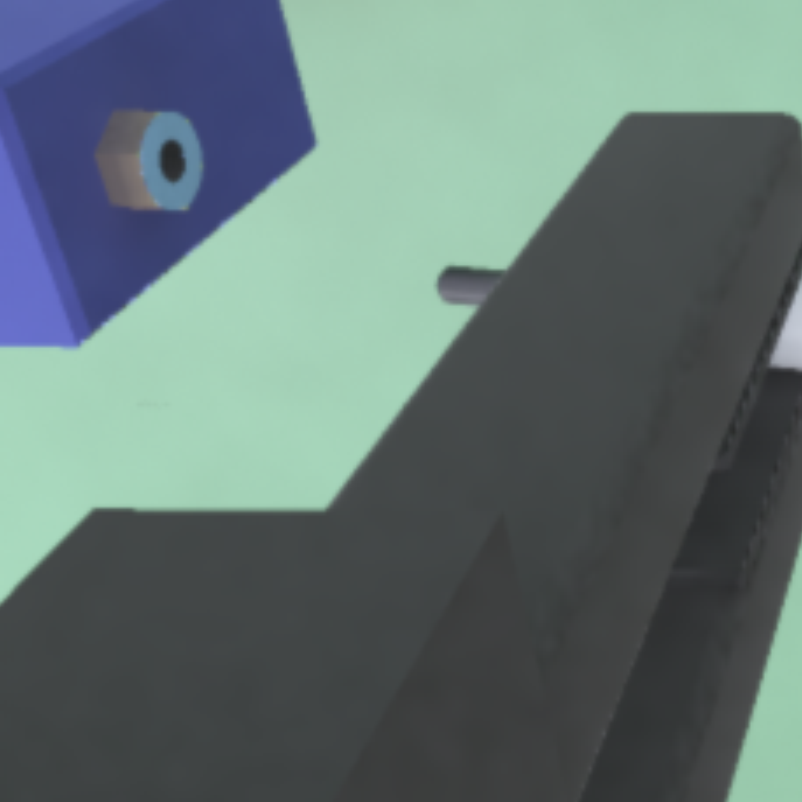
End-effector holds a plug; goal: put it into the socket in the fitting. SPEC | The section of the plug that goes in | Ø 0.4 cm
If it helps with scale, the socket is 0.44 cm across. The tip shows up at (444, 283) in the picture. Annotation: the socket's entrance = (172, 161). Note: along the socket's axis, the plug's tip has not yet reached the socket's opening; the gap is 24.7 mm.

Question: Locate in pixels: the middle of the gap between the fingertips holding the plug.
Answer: (733, 284)
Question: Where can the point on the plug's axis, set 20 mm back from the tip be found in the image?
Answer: (627, 302)
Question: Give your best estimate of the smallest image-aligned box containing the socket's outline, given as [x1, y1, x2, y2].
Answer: [158, 139, 185, 183]
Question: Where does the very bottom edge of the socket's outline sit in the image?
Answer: (172, 183)
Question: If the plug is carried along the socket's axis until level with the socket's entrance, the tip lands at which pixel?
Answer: (204, 281)
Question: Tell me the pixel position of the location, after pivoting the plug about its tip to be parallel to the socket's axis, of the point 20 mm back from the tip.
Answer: (638, 285)
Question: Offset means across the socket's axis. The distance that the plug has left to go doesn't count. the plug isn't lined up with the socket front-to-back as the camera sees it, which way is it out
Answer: back, away from the camera
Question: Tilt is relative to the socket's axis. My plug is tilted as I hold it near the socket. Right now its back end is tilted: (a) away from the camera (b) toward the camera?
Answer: b
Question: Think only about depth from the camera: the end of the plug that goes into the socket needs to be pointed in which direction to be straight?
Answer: Toward the camera
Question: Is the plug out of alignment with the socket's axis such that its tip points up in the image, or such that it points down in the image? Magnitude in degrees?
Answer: 5 degrees up
